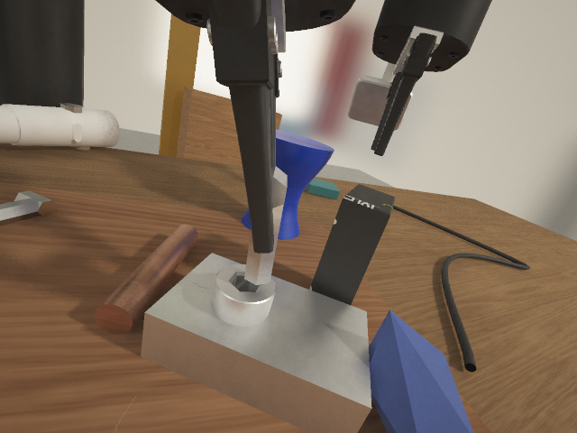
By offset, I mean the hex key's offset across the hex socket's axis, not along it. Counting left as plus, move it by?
3.4 mm
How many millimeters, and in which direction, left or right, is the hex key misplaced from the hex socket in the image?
3.4 mm, right
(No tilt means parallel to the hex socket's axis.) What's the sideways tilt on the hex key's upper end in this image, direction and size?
Left, 5°
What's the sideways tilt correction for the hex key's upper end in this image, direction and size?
Right, 5°
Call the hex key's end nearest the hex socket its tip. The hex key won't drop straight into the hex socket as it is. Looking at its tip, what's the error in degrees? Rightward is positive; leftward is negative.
+5°
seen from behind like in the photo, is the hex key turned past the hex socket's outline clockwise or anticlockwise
anticlockwise
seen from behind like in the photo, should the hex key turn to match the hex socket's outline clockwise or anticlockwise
clockwise
